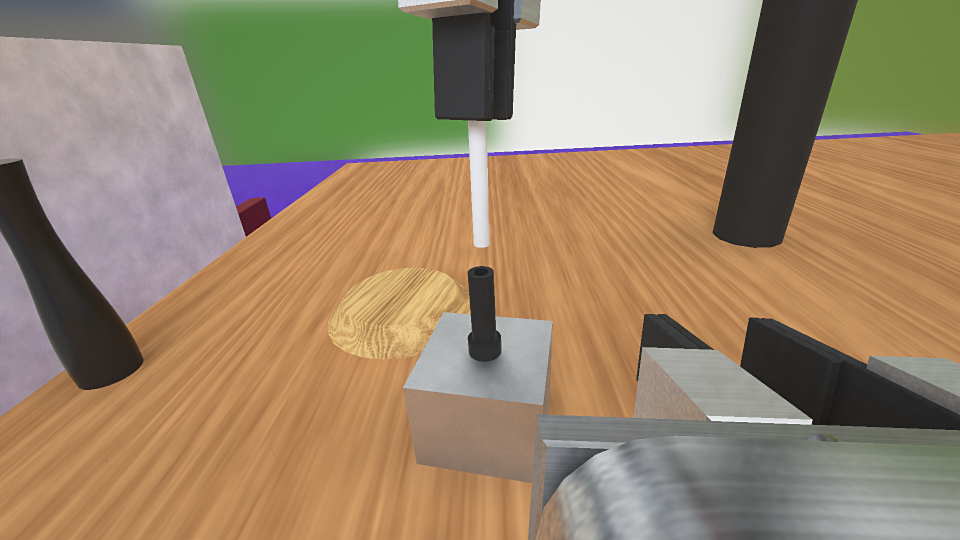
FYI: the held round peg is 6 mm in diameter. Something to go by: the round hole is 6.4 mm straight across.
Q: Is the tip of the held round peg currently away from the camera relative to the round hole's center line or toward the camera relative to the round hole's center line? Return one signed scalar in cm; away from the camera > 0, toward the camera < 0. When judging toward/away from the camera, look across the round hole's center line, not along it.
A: -0.26
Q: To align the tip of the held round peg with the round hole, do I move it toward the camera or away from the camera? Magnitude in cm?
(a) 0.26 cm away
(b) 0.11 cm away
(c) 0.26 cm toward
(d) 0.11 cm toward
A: a
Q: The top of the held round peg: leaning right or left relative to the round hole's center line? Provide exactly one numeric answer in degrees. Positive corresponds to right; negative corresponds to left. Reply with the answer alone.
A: +1
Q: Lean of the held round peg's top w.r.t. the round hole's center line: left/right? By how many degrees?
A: right, 1 deg
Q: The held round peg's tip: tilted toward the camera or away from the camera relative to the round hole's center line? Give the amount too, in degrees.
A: away, 2 deg
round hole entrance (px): [480, 272]
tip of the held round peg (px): [481, 244]
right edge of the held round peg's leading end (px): [489, 243]
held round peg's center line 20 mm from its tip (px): [479, 192]
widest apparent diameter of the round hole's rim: 16 px
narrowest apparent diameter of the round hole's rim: 7 px
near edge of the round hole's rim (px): [480, 275]
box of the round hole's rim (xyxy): [472, 268, 488, 275]
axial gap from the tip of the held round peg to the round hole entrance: 1.30 cm
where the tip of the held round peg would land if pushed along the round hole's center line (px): [483, 274]
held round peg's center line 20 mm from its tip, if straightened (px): [478, 191]
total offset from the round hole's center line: 0.28 cm
